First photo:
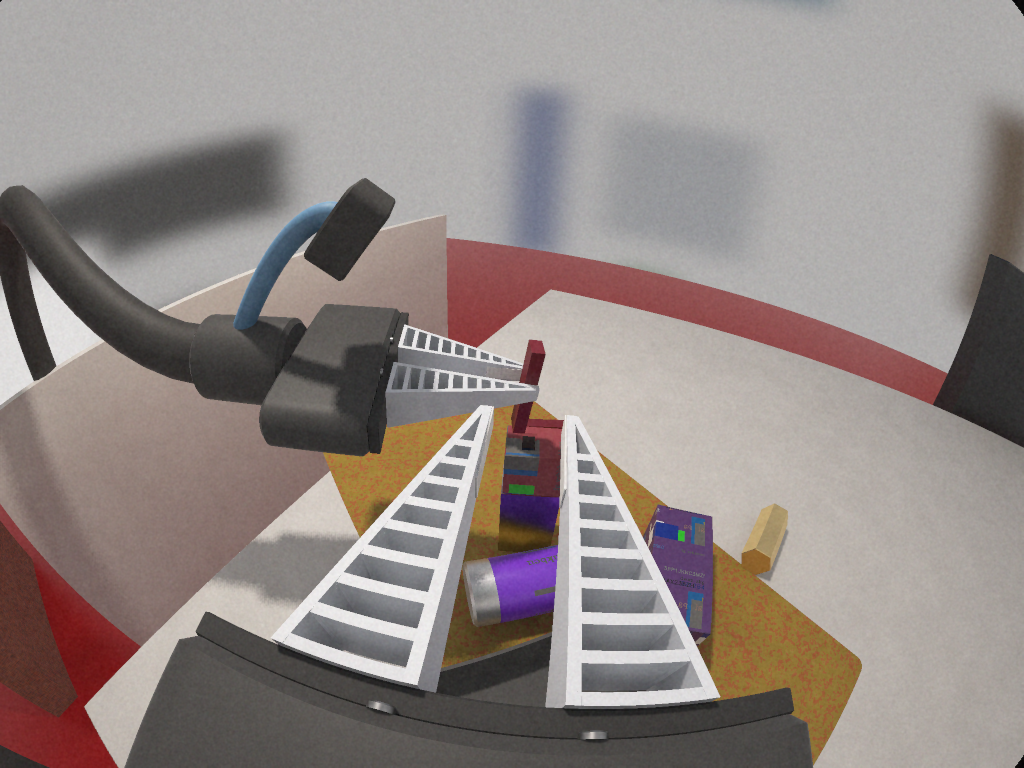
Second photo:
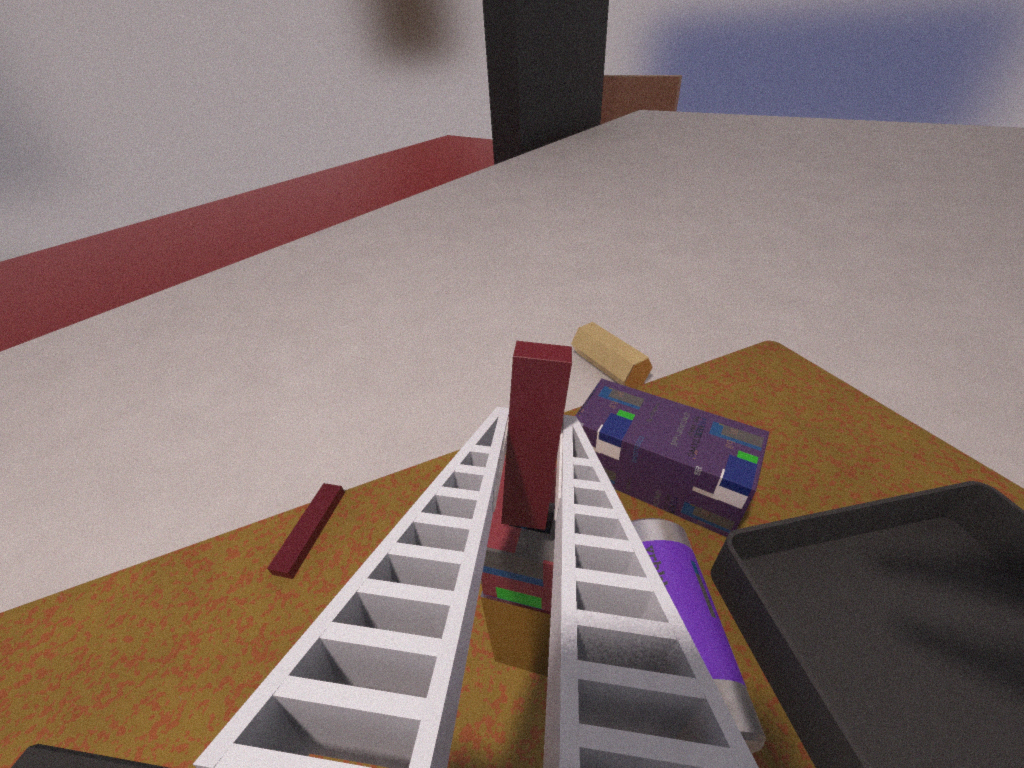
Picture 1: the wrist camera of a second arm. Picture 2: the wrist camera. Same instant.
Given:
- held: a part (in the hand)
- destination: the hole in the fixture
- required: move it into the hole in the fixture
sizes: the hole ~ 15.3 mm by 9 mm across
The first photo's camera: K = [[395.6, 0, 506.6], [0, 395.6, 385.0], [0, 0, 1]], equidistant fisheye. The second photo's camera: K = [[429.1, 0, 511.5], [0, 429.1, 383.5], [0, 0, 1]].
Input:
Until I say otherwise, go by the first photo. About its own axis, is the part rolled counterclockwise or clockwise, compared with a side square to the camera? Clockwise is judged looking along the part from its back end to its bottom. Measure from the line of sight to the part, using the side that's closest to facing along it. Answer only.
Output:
Counterclockwise
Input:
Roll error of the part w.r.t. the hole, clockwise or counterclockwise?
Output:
Counterclockwise
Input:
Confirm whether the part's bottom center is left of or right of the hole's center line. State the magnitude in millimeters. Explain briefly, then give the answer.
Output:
Bottom at (517, 425), hole at (528, 441)
Gap along the axis ≈ 12.8 mm
Pushed straight in, it lands at (516, 440)
Its miss has a component of 12.3 px left
Scale that way ≈ 1.43 px/mm
Offset = 12.3 / 1.43 = 8.6 mm
So: 8.6 mm left
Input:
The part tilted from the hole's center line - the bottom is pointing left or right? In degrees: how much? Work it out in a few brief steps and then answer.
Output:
Bottom at (517, 425)
50 mm back along its center line: (532, 366)
If it were straight, that would be at (522, 361)
The difference has a component of 10.1 px right
At about 1.65 px/mm, that's 10.1 / 1.65 = 6.1 mm
Its back end leans asin(6.1 / 50) = 7° that way, so its bottom points left
So: 7° left
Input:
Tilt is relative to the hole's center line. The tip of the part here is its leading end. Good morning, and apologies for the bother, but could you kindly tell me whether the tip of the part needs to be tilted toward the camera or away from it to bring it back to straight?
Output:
Toward
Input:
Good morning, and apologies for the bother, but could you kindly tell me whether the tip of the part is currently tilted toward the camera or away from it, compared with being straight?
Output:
Away
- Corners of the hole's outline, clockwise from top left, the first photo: (522, 434), (535, 434), (535, 449), (522, 448)
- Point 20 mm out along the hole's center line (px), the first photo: (531, 418)
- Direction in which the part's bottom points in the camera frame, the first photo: [-0.16, 0.78, 0.60]
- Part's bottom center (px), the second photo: (524, 516)
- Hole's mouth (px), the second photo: (531, 516)
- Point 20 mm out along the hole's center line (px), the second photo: (530, 483)
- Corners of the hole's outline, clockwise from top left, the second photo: (514, 502), (554, 510), (549, 531), (508, 523)
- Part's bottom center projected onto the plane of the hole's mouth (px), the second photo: (525, 537)
